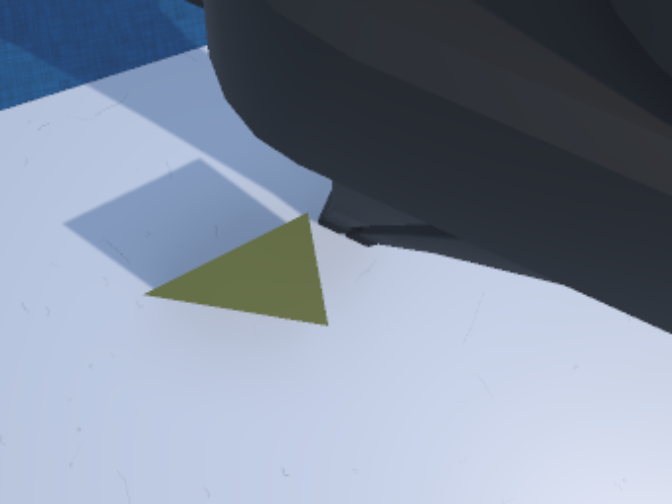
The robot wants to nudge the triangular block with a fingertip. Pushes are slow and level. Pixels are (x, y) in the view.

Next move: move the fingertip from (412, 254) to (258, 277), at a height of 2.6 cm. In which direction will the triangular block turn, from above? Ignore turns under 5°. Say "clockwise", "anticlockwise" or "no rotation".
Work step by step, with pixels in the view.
In the view, it goes mostly left.
The center of mass is at (256, 278).
The push's line passes through the center of mass.
Pushing left, through the center of mass, slides it with almost no turn.
Answer: no rotation
